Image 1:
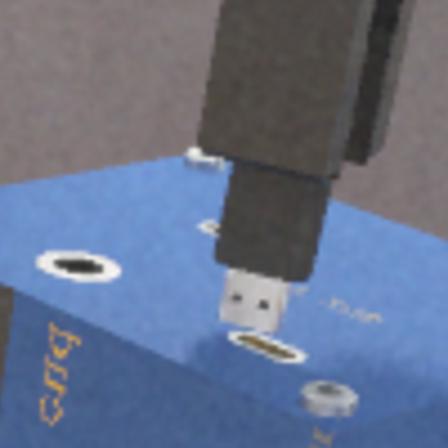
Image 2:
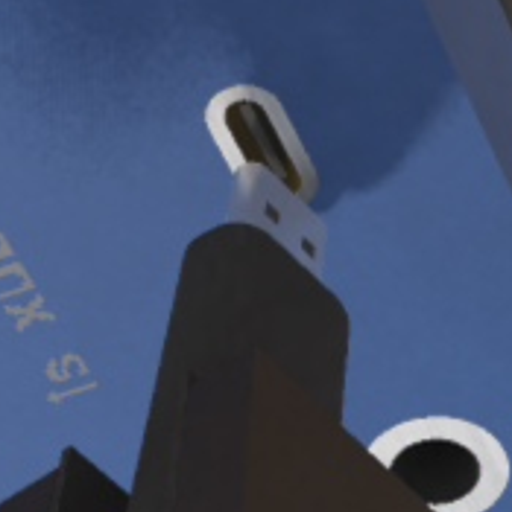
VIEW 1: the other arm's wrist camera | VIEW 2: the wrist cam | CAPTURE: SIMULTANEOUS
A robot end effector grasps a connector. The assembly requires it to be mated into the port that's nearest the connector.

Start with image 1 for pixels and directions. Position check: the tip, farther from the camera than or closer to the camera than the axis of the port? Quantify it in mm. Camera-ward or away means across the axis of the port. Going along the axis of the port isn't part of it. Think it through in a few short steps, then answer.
Image 1: tip at [248, 326], port at [266, 346]
Image 2: tip at [281, 199], port at [262, 149]
Let g be the gap along the axis, d the offset away from image 1's camera, and s the offset to the right in image 1
s ≈ -2.6 mm
In image 1 it looks 2.1 mm out along the axis: 0.94 g + 0.33 d = 2.1
In image 2 it looks 3.1 mm out along the axis: 0.64 g + 0.69 d - 0.34 s = 3.1
Solving: g = 1.6 mm, d = 1.7 mm
Final answer: farther, 1.7 mm
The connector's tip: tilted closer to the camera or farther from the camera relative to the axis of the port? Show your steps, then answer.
Tip at [248, 326]
10 mm back along its center line: [266, 246]
If it were straight, that would be at [263, 248]
The difference has a component of 2.8 px farther from the camera
At about 2.46 px/mm, that's 2.8 / 2.46 = 1.1 mm
Its back end leans asin(1.1 / 10) = 6° that way, so its tip points closer to the camera
Final answer: closer
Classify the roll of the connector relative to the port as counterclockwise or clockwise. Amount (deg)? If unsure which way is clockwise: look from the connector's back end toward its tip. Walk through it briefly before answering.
Across its tip, its midline runs from [218, 318] to [279, 335]
Matched to the port, that would run from [223, 317] to [274, 336]
So it's rolled about 16° counterclockwise
Final answer: counterclockwise, 16°
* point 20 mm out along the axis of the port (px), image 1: [298, 187]
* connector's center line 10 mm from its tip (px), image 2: [262, 324]
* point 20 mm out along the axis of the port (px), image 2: [243, 393]
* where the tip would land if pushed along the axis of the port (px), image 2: [282, 184]
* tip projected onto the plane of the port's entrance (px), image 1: [246, 338]
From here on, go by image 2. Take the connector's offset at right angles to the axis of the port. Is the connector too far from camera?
Yes
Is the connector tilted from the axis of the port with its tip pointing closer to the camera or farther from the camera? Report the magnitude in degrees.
closer, 5°
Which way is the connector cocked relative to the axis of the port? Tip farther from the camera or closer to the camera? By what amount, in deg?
closer, 5°
